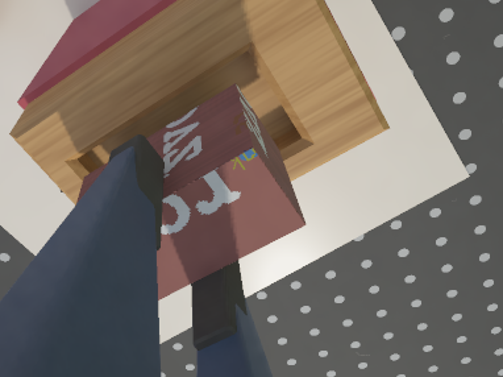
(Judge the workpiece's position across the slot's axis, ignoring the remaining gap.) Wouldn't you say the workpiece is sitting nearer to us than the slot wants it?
No
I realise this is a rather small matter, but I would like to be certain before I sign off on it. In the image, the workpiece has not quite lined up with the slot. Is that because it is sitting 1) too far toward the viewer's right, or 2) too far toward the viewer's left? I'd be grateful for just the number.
2
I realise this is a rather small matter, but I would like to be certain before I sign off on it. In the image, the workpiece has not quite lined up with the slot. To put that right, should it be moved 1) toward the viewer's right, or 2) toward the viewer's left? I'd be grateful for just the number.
1
